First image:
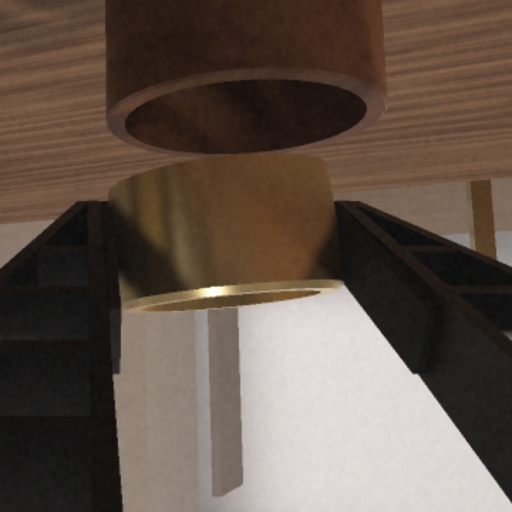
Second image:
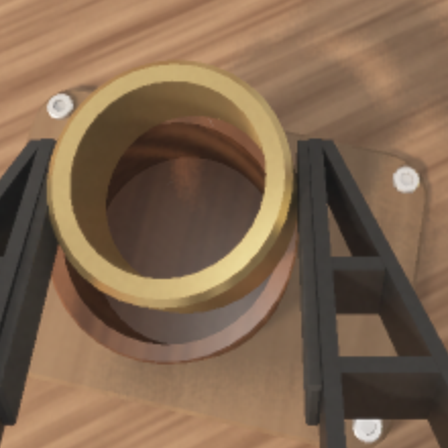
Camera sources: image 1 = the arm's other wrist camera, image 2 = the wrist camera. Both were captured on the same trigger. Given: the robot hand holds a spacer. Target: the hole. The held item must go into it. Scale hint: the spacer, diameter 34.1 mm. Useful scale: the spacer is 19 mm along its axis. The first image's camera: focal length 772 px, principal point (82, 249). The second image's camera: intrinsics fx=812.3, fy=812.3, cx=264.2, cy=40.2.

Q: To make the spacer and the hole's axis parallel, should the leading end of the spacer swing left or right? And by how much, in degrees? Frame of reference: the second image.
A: left, 5°

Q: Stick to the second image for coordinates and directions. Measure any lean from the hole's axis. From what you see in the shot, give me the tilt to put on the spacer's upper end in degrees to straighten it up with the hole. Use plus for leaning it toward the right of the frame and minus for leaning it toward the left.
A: 5°

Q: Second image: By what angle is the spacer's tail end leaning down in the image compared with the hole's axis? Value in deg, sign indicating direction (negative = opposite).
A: 0

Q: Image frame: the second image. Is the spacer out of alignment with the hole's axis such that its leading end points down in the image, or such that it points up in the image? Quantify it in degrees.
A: 0°

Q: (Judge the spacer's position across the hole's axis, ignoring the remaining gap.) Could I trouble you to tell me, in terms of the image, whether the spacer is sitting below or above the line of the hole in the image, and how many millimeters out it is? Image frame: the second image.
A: Above, 3 mm

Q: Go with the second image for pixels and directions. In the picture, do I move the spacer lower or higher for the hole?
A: Move it lower in the picture.

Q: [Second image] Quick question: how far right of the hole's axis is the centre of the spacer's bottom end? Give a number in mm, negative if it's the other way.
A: 4

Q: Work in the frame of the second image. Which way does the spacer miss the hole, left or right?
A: right
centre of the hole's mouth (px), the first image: (242, 122)
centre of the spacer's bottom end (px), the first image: (216, 183)
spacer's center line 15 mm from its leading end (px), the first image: (226, 279)
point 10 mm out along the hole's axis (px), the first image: (244, 185)
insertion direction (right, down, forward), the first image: [0.00, -0.99, 0.15]
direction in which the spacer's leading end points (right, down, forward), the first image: [-0.09, -0.99, 0.15]
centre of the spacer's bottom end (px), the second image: (190, 199)
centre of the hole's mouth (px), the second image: (172, 228)
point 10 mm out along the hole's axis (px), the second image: (165, 219)
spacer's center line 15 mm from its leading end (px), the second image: (172, 180)
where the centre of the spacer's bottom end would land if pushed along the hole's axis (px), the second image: (195, 208)
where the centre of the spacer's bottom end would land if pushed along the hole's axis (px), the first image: (214, 128)
